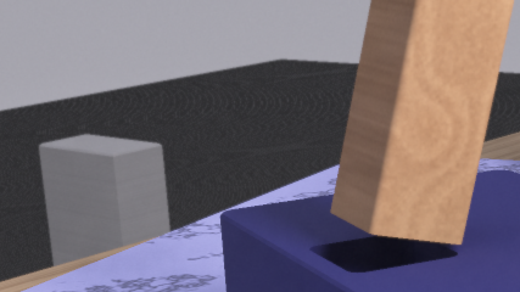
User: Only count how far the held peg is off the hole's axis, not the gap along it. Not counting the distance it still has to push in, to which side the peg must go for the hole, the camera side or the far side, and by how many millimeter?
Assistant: To the camera side, 4 mm.
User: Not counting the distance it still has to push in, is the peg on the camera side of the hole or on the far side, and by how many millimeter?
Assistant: On the far side, 4 mm.
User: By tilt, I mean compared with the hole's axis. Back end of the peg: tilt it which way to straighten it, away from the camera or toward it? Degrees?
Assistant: Toward the camera, 5°
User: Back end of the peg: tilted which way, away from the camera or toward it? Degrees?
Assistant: Away from the camera, 5°
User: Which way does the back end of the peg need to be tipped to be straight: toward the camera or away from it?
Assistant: The back end needs to be tipped toward the camera.
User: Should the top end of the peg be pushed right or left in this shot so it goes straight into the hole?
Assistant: Left.
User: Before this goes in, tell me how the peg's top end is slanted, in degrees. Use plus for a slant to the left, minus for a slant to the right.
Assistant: -14°
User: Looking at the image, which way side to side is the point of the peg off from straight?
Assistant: Left
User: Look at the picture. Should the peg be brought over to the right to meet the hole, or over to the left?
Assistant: left
